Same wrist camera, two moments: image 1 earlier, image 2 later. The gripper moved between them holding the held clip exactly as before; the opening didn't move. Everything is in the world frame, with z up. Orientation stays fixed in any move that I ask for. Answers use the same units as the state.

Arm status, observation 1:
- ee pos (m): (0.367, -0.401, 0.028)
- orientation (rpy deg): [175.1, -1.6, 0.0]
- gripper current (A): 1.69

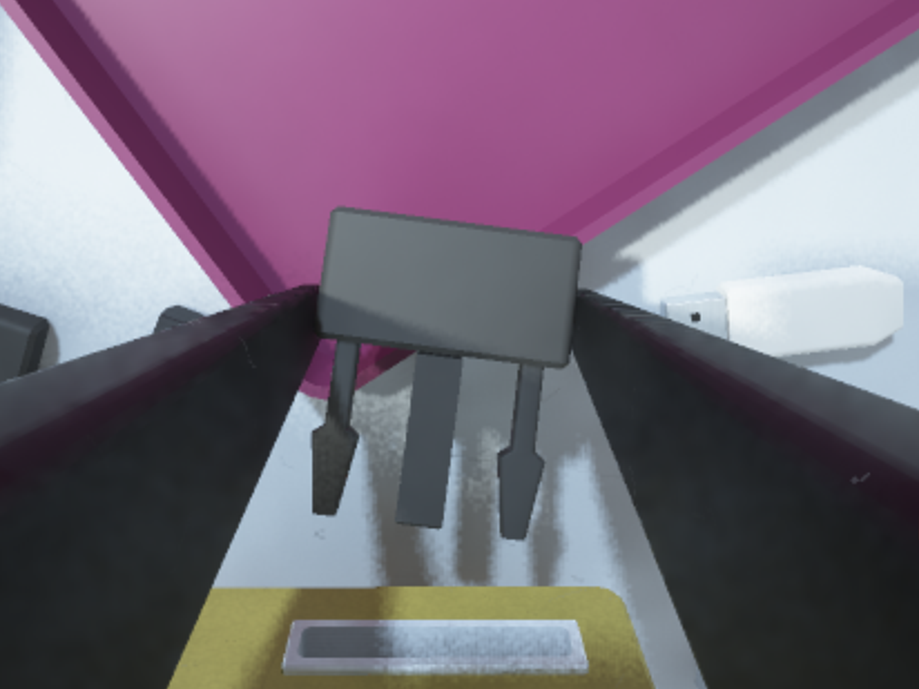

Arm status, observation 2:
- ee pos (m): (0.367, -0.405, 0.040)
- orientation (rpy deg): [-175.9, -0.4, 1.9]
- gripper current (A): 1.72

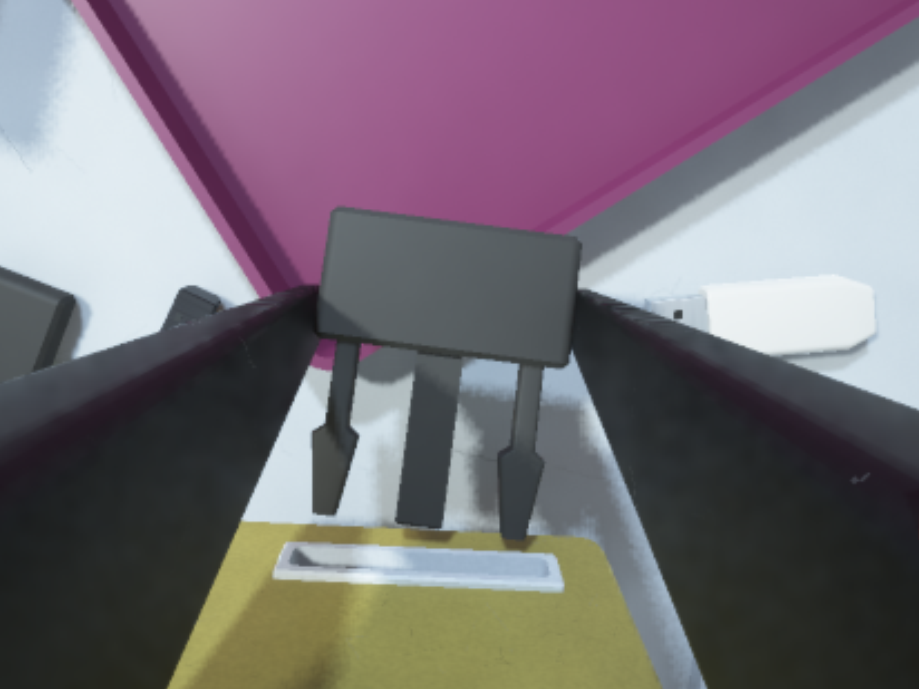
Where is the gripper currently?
(0.367, -0.405, 0.040)
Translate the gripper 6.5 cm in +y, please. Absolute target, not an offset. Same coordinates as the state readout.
(0.367, -0.340, 0.040)
